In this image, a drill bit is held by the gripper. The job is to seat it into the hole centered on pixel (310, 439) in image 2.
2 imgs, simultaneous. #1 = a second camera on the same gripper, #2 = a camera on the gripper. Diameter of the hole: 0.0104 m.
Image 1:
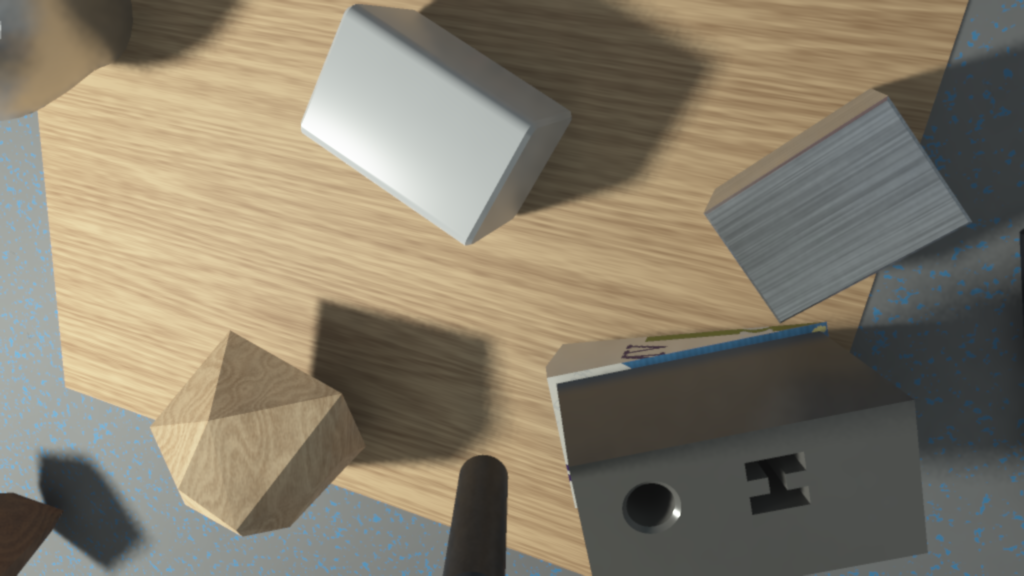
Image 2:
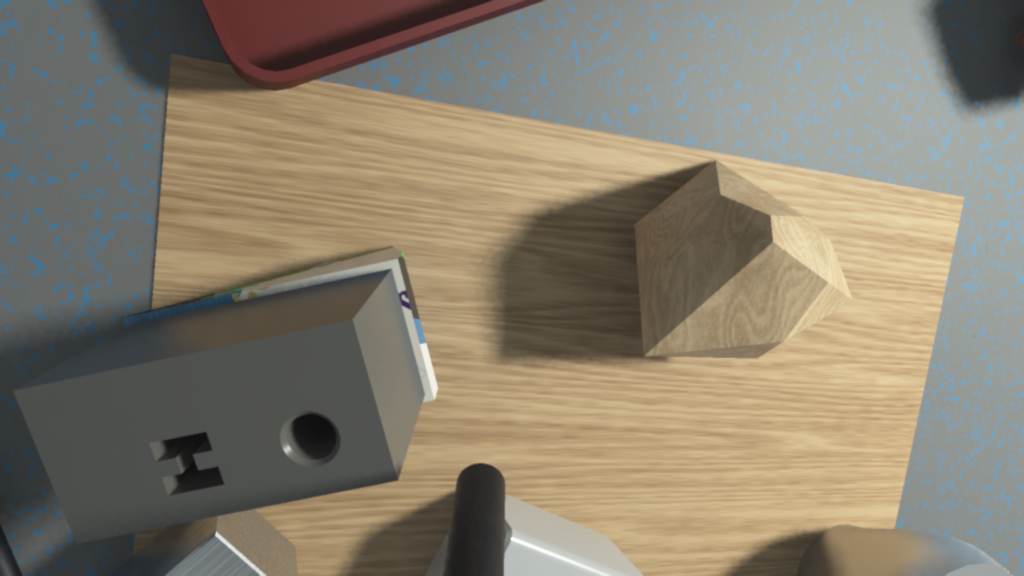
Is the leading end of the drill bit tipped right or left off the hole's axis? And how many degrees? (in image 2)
0°
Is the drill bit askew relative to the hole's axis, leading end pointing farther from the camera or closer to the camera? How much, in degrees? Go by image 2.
0°
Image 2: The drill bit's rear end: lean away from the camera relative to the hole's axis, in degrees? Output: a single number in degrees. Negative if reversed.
0
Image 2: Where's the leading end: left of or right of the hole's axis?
right
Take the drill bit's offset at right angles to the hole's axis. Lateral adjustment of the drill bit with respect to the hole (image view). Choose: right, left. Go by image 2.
Left
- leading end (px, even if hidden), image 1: [483, 474]
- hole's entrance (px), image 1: [651, 507]
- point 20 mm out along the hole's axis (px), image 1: [671, 565]
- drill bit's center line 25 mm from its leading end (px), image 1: [477, 546]
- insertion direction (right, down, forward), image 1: [0.01, -0.24, 0.97]
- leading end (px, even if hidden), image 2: [481, 482]
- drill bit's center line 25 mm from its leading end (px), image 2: [475, 556]
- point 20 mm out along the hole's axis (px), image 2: [279, 489]
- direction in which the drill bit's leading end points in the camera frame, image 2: [0.00, -0.25, 0.97]
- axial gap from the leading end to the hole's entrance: 2.1 mm
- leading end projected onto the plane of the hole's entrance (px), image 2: [481, 477]
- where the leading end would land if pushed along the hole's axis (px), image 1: [484, 469]
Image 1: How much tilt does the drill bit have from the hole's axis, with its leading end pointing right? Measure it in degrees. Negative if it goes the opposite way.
0
